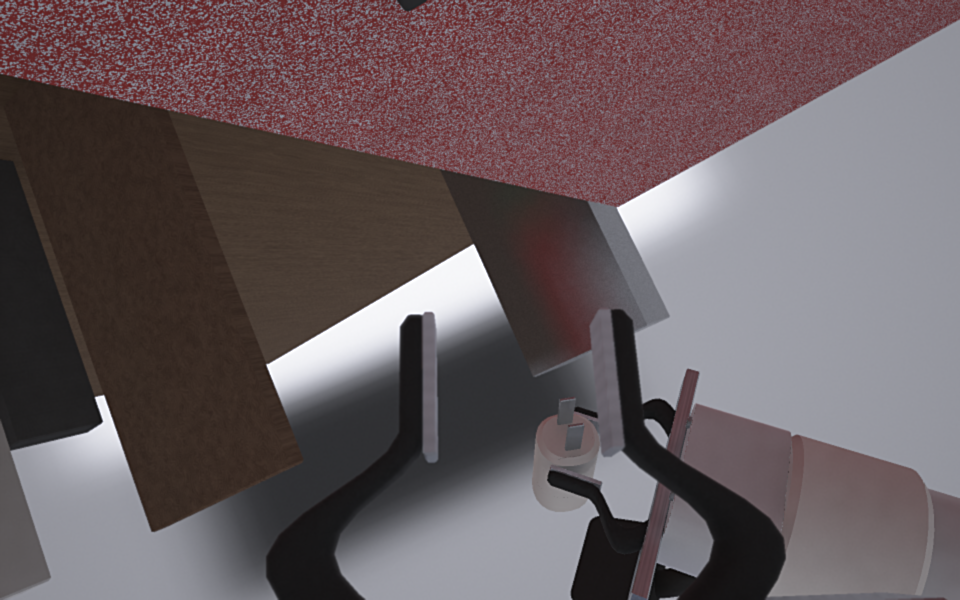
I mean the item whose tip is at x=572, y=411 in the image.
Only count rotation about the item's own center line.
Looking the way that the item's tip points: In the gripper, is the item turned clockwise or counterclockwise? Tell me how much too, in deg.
Clockwise, 32°
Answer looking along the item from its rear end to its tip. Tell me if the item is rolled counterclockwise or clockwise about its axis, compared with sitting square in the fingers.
Clockwise
